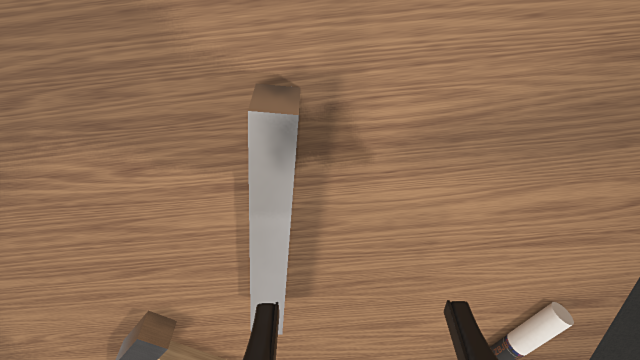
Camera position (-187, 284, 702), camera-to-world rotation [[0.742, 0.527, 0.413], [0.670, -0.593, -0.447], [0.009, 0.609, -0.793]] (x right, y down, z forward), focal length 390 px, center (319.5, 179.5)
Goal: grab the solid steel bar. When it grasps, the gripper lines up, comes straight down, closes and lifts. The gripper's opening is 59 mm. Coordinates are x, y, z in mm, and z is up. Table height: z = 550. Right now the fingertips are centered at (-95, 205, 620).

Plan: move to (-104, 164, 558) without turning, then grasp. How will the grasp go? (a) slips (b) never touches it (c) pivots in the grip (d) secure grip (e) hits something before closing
d

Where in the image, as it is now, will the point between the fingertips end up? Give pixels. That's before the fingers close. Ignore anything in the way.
(280, 232)
